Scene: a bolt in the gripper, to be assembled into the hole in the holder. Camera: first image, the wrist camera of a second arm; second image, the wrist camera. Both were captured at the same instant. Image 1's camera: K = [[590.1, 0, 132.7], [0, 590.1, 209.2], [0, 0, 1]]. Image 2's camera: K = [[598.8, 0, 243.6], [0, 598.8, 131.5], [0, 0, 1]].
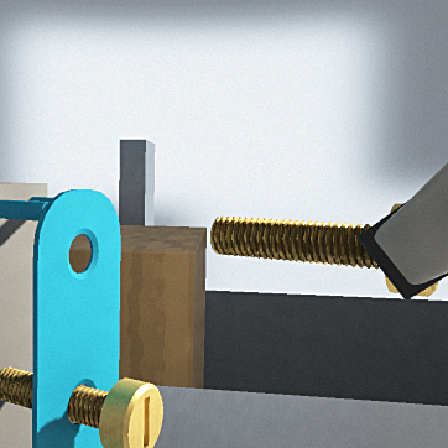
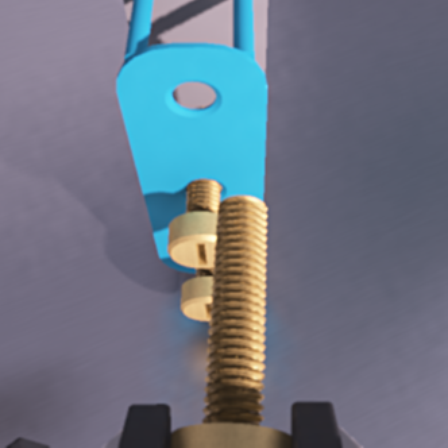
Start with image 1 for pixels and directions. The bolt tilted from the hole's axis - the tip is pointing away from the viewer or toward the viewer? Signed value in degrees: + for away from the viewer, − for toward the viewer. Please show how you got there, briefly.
Tip at x=218, y=235
30 mm back along its center line: x=338, y=243
If it were straight, that would be at x=340, y=243
The difference has a component of 1.5 px toward the viewer
At about 1.08 px/mm, that's 1.5 / 1.08 = 1.4 mm
Its tail end leans asin(1.4 / 30) = 3° that way, so its tip points away from the viewer
So: 3
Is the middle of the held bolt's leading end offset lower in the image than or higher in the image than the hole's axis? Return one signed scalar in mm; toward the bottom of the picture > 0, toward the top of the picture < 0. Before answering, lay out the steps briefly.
Tip at x=218, y=235, hole at x=83, y=253
Gap along the axis ≈ 34.2 mm
Pushed straight in, it lands at x=108, y=227
Its miss has a component of 28.5 px toward the top of the picture
Scale that way ≈ 3.61 px/mm
Offset = 28.5 / 3.61 = 7.9 mm
So: -7.9
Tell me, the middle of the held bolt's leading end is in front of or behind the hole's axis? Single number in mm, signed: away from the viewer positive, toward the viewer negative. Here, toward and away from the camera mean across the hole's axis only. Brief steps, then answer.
Image 1: tip at x=218, y=235, hole at x=83, y=253
Image 2: tip at x=241, y=207, hole at x=193, y=99
Let g be the gap along the axis, d the offset away from image 1's camera, and s the offset downward in image 1
s ≈ -7.9 mm
In image 1 it looks 33.4 mm out along the axis: 0.8 g + 0.6 d + 0.02 s = 33.4
In image 2 it looks 10.6 mm across the axis (right is positive): 1.0 d - 0.03 s = 10.6
Solving: g = 34.2 mm, d = 10.4 mm
So: 10.4
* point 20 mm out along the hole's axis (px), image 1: x=146, y=260
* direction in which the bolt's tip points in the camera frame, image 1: [-0.82, -0.04, 0.58]
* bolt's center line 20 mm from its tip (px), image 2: x=237, y=303
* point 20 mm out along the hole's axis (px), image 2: x=190, y=167
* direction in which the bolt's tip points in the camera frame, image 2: [0.03, -0.79, 0.62]
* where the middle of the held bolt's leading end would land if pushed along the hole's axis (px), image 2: x=240, y=80
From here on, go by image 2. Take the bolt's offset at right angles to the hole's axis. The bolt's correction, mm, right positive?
-11.0 mm
